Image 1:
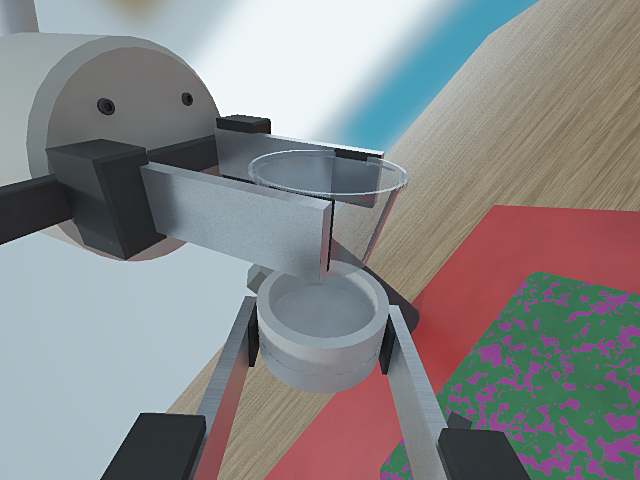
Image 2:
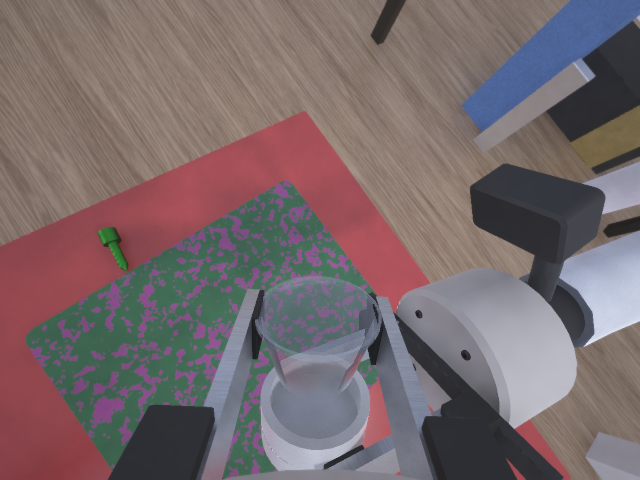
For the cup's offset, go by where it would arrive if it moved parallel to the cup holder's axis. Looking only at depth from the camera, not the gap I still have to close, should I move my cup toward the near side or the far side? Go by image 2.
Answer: Toward the far side.

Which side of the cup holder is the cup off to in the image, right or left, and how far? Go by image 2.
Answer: Left, 1 mm

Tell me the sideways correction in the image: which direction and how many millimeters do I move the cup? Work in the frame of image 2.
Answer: Right, 1 mm
